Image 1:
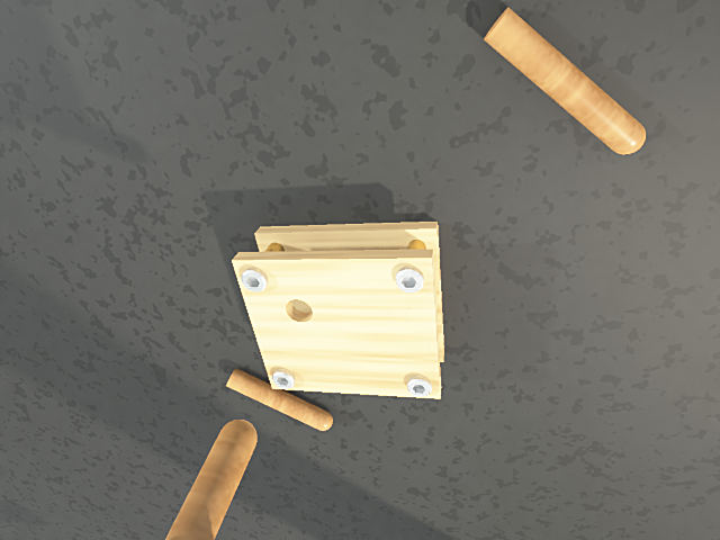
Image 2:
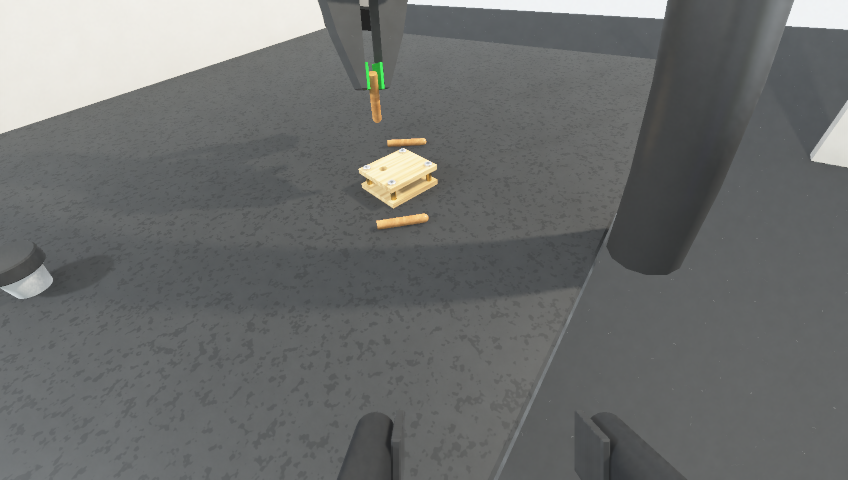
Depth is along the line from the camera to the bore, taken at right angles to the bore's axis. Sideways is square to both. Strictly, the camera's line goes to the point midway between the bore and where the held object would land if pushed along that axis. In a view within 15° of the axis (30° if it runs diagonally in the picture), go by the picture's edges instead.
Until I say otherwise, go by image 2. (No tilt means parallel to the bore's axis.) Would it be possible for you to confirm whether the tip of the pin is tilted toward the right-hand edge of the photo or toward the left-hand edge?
It is tilted toward the left-hand edge.

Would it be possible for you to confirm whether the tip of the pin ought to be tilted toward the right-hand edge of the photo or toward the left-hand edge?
It ought to be tilted toward the right-hand edge.

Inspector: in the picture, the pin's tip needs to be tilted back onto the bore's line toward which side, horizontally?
Right

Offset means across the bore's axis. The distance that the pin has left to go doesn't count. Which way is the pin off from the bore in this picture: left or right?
right

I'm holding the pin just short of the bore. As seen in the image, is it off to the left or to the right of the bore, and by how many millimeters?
To the right, 1 mm

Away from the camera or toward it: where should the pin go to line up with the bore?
Toward it

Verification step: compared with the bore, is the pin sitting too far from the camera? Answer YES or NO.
YES

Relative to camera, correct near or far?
Near

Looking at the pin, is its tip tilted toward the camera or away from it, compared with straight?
away

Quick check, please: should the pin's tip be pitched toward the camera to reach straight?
Yes
